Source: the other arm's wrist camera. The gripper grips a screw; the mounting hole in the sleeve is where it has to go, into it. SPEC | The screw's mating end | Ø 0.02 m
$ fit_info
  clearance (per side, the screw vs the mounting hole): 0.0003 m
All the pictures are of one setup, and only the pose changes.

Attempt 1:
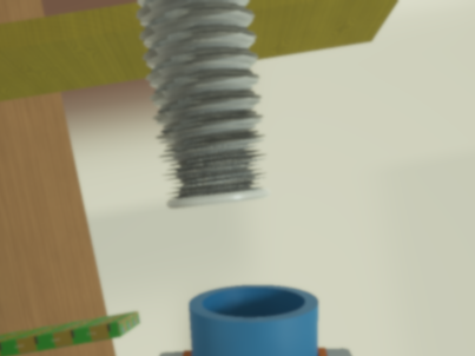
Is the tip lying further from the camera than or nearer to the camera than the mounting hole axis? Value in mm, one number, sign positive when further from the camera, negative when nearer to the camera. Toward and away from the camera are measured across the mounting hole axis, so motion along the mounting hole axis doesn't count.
-1
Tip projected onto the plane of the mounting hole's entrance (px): (223, 304)

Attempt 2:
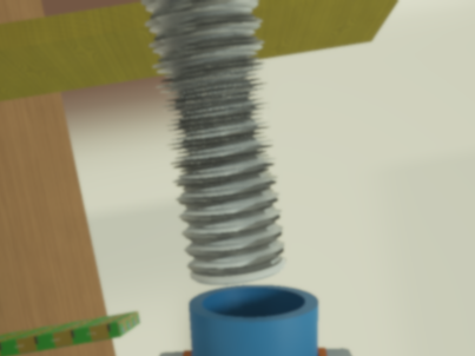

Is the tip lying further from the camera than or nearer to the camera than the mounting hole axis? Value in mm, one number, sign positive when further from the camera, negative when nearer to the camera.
2
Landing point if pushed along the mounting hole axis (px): (239, 298)

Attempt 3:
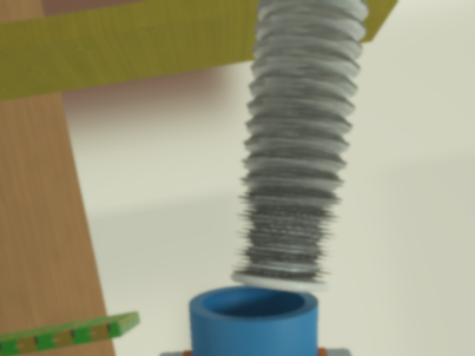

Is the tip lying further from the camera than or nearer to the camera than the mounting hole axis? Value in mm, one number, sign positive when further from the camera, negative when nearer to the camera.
-3
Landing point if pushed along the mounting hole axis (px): (279, 306)

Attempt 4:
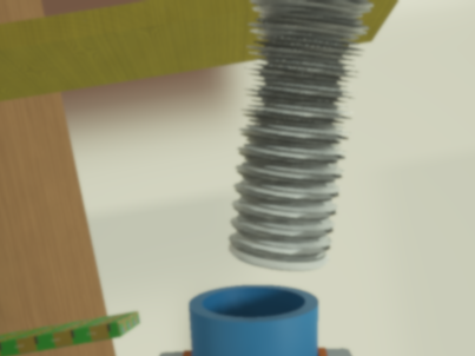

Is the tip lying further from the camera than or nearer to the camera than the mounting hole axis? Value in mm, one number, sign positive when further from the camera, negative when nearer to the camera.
-1
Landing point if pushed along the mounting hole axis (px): (278, 302)

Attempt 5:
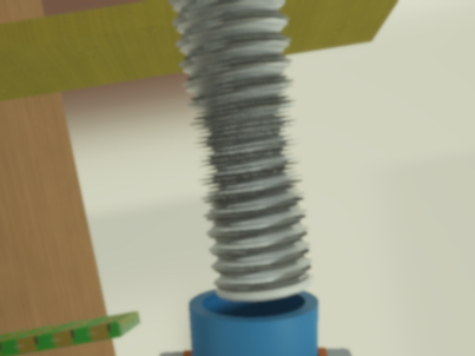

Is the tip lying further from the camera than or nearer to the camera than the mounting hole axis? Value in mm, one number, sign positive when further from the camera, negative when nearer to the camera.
0
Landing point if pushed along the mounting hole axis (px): (264, 301)

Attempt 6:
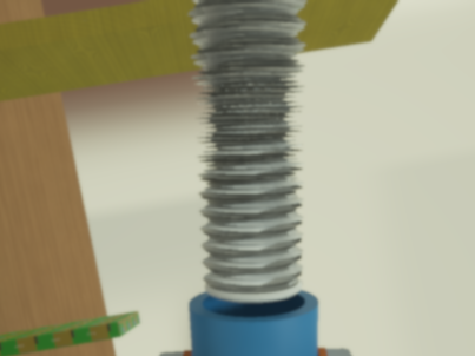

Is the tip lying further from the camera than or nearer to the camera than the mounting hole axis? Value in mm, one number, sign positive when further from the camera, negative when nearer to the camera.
0
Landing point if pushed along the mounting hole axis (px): (253, 301)

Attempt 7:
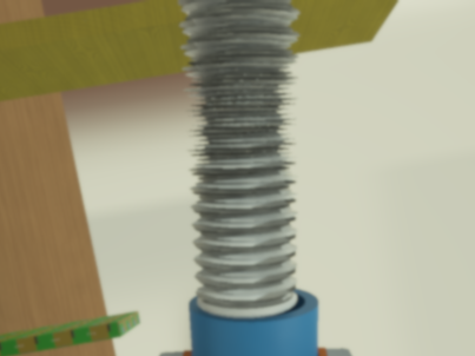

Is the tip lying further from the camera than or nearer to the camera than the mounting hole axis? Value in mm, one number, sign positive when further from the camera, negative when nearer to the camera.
-3
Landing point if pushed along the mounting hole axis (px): (246, 305)

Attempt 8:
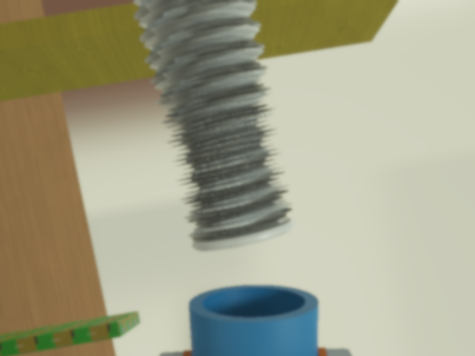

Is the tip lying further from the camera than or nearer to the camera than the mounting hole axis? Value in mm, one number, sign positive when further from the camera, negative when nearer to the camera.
-5
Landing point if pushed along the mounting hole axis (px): (246, 309)
